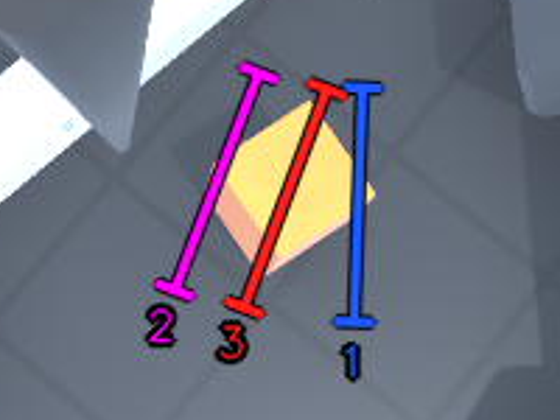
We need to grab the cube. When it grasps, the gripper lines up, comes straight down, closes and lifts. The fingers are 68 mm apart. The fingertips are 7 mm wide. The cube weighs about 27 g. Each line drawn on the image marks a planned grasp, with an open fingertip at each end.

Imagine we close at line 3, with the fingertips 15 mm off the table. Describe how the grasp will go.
It's held firmly, and lifts cleanly.
